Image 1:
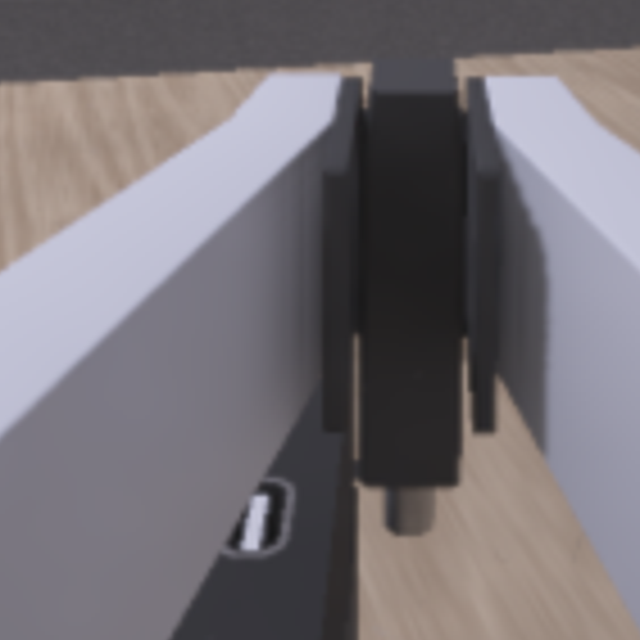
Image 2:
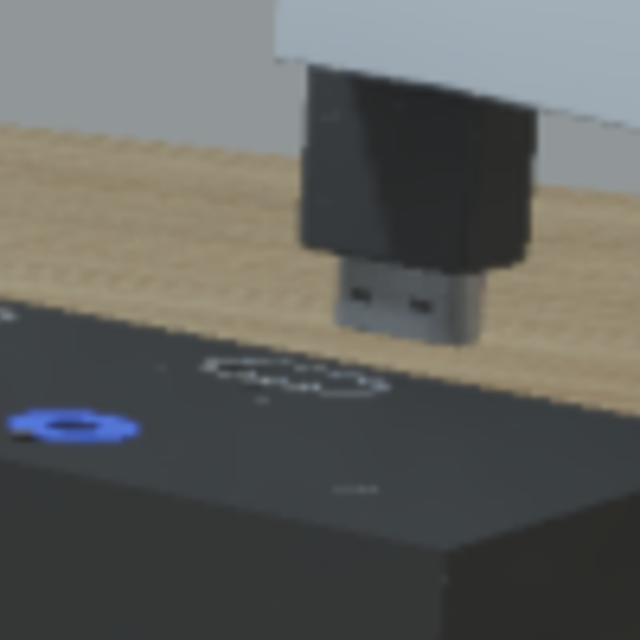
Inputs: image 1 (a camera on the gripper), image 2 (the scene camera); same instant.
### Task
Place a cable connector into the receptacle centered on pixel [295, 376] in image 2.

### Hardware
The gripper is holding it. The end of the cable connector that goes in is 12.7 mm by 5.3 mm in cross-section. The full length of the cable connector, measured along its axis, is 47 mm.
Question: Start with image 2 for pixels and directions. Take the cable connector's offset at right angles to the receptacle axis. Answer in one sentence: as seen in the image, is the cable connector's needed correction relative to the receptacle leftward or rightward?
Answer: Its needed correction is leftward.
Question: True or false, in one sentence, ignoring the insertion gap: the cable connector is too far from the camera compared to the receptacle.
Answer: True, it is too far from the camera.
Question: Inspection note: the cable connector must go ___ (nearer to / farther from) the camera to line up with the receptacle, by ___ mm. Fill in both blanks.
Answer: Nearer to, 14 mm
